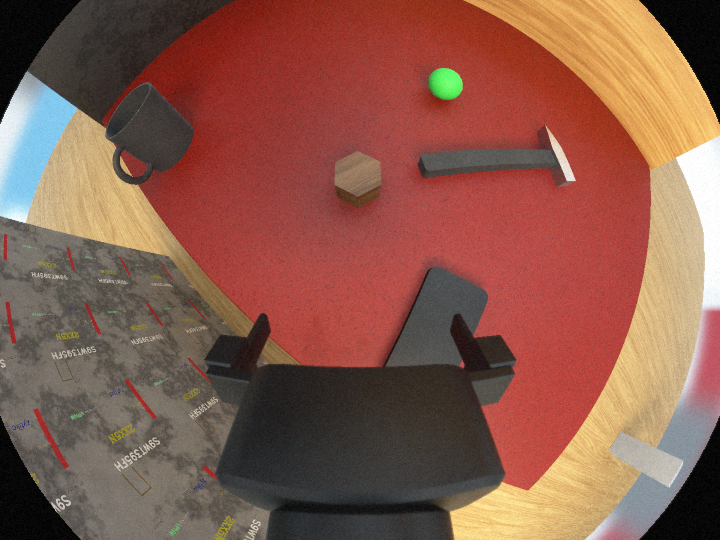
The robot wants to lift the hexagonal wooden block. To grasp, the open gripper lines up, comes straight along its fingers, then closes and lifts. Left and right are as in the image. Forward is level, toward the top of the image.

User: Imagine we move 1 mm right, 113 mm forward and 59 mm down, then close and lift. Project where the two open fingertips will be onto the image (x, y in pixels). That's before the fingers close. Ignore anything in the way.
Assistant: (301, 184) and (421, 184)

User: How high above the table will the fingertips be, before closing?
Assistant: 25 mm

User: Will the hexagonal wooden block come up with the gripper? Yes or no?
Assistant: Yes

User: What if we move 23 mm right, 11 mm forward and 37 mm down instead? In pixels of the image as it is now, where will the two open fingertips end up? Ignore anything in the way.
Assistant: (317, 302) and (460, 301)

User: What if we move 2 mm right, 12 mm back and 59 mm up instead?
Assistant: (223, 371) and (507, 370)
